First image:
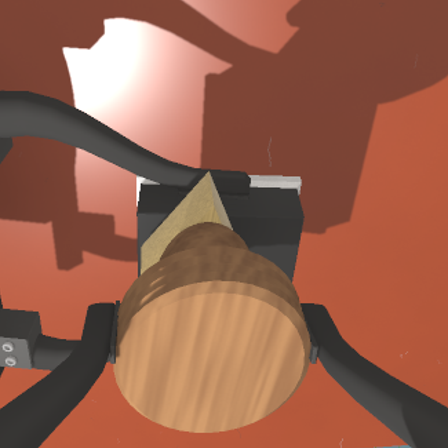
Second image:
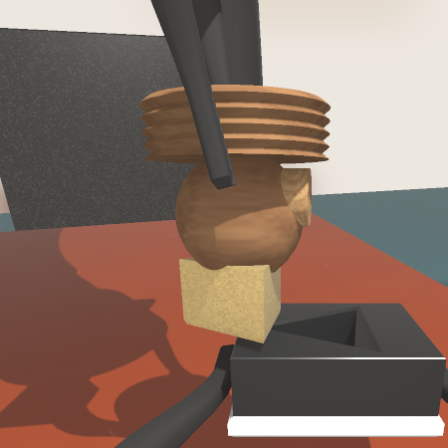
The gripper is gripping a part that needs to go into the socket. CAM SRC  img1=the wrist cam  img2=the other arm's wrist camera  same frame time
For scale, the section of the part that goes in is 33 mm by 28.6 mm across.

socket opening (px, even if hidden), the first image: [214, 289]
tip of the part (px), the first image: [197, 224]
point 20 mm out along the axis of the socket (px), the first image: [215, 328]
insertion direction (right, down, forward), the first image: [0.04, -0.64, 0.77]
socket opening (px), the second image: [330, 325]
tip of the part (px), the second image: [243, 325]
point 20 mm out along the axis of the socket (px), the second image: [332, 265]
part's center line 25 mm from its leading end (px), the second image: [240, 244]
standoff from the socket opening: 2.5 mm
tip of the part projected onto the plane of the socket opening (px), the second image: [243, 333]
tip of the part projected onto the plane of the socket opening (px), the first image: [197, 219]
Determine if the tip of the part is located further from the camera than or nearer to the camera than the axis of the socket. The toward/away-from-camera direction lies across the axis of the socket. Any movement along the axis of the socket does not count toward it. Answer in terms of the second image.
nearer
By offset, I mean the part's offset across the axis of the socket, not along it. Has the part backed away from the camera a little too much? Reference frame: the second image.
No
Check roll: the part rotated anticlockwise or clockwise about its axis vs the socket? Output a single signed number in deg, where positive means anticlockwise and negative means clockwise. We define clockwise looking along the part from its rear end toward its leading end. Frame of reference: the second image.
-7
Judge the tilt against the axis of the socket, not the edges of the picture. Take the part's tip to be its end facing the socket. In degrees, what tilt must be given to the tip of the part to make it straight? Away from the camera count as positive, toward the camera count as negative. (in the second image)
+3°
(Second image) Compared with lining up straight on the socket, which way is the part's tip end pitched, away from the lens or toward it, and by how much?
Toward the lens, 3°
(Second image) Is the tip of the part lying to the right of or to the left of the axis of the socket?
left
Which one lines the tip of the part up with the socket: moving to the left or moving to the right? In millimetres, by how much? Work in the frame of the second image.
right, 27.6 mm
